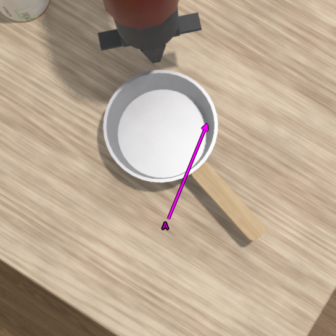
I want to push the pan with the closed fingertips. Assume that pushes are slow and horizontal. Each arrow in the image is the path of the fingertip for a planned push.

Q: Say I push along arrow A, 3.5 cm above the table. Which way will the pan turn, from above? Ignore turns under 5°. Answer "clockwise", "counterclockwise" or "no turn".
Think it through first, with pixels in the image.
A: The push goes from (168, 218) to (206, 124).
In the image, it goes mostly up.
The center of mass is at (166, 135).
The push's line passes right of the center of mass.
Pushing up, right of the center of mass, turns it counterclockwise.
Answer: counterclockwise
